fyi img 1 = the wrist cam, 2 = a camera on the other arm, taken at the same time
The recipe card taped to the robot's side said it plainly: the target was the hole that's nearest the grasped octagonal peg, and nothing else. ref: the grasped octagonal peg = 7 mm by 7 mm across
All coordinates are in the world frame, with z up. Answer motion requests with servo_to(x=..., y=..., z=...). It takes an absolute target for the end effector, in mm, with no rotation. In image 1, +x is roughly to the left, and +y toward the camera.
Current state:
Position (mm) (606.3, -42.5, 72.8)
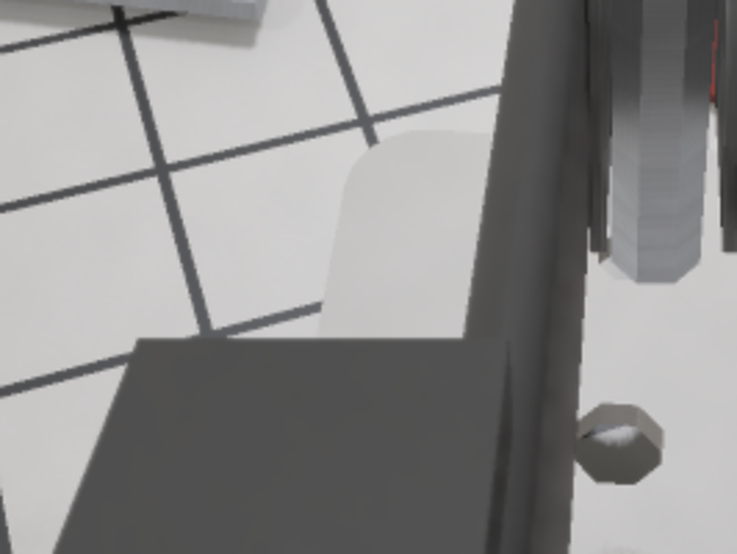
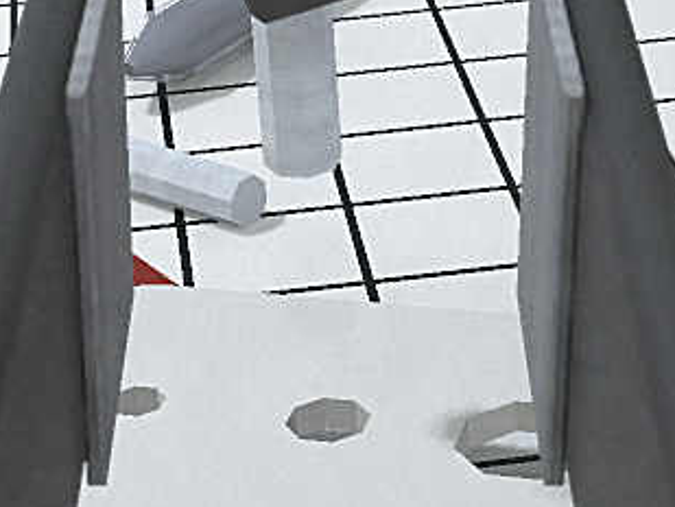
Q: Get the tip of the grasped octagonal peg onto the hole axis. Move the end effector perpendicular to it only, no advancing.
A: servo_to(x=607.5, y=-41.7, z=72.8)

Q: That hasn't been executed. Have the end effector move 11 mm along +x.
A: servo_to(x=617.3, y=-42.5, z=72.8)
